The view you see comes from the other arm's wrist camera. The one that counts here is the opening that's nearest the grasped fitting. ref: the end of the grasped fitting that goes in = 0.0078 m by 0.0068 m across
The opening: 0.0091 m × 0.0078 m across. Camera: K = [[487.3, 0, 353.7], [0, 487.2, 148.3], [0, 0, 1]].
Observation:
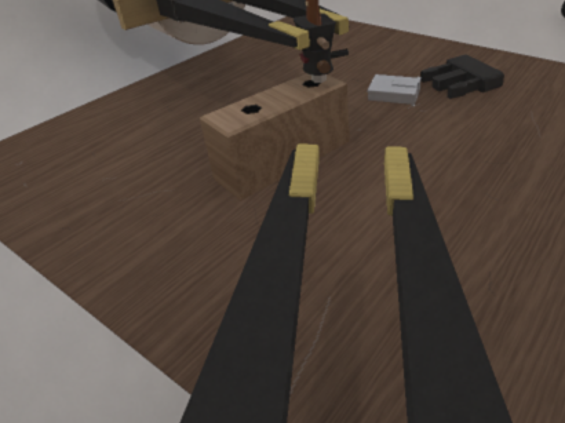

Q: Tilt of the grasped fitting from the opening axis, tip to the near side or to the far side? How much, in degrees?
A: Far side, 0.4°
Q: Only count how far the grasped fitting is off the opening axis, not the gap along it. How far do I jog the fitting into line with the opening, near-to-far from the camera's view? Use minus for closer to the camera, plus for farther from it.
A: -3.1 mm
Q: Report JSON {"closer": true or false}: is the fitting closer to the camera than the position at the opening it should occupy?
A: {"closer": false}
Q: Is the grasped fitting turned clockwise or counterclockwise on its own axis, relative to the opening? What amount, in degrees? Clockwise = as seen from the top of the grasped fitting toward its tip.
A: Can't tell exactly from this view: somewhere between 43.0° clockwise and 1.0° clockwise. A closer look or another angle would help.
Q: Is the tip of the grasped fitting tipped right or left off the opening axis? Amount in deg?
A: Right, 0.3°
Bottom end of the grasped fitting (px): (319, 80)
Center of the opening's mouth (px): (311, 83)
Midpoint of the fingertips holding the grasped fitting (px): (324, 33)
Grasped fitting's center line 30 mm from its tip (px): (314, 22)
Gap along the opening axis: 0.2 mm
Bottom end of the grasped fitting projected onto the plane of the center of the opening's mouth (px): (319, 80)
